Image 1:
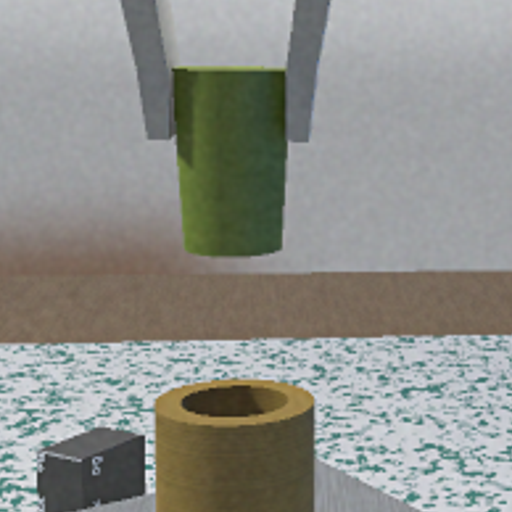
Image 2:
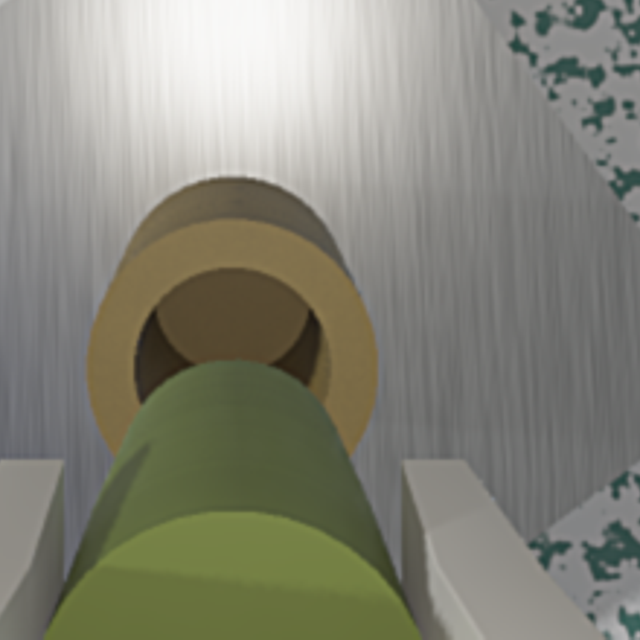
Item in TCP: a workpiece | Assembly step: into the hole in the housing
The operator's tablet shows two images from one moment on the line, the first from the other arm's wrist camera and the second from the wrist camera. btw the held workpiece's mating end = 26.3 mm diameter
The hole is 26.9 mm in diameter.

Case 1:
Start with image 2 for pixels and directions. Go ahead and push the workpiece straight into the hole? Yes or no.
Yes. It's lined up and straight, so slide it straight in.
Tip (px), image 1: (233, 248)
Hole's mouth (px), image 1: (234, 400)
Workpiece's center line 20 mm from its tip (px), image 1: (232, 167)
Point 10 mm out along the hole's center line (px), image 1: (234, 362)
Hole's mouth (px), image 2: (232, 367)
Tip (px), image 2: (232, 476)
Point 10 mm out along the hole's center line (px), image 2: (232, 390)
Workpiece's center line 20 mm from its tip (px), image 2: (232, 563)
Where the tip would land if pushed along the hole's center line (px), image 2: (232, 367)
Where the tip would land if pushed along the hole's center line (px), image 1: (235, 400)
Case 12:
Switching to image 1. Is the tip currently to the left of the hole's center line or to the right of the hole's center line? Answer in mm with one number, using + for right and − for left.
0.0
